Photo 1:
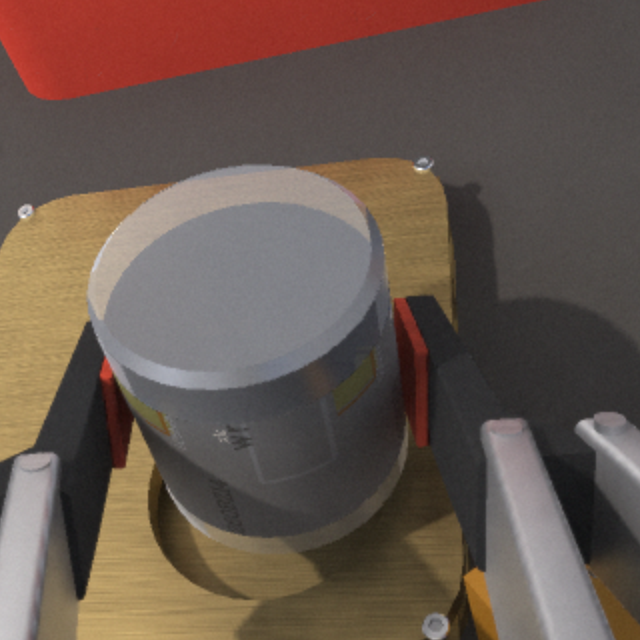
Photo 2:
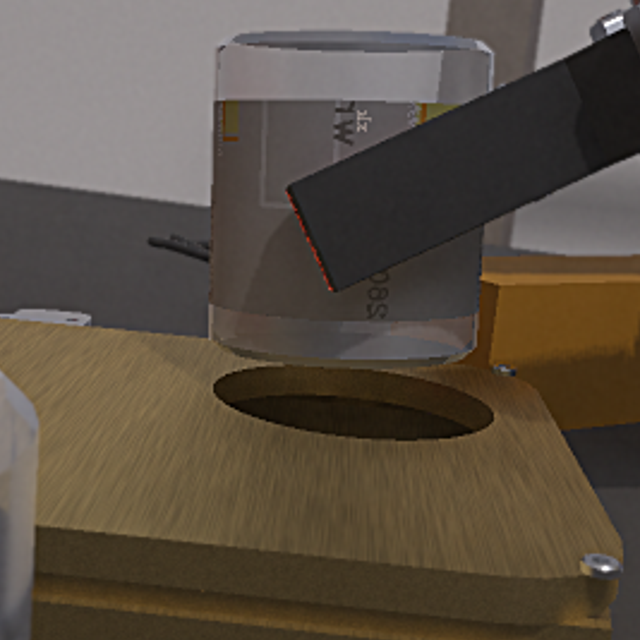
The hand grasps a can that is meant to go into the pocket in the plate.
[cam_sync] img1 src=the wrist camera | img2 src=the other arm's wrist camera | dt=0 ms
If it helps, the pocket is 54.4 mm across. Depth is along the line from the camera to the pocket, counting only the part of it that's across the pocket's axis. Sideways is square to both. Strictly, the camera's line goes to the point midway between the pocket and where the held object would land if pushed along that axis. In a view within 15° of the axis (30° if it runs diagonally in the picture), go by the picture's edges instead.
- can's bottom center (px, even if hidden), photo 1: (284, 445)
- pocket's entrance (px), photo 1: (265, 478)
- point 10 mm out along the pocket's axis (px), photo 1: (254, 456)
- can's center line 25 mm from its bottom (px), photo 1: (264, 375)
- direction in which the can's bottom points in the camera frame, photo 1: [0.19, 0.67, 0.72]
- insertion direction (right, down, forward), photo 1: [0.26, 0.62, 0.74]
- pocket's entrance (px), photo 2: (352, 398)
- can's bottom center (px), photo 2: (341, 348)
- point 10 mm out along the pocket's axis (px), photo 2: (358, 348)
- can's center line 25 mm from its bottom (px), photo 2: (346, 220)
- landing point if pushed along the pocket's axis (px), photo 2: (336, 389)
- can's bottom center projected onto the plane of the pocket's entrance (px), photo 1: (293, 464)
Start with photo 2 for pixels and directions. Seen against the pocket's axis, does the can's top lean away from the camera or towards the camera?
away
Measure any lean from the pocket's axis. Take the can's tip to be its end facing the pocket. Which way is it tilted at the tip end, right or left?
right
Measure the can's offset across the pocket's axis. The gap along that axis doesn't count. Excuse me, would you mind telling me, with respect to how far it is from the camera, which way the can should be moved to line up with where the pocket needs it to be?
Nearer the camera
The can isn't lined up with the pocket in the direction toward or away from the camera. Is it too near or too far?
Too far
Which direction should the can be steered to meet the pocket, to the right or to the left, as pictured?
It should be steered to the right.
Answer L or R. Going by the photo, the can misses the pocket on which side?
L
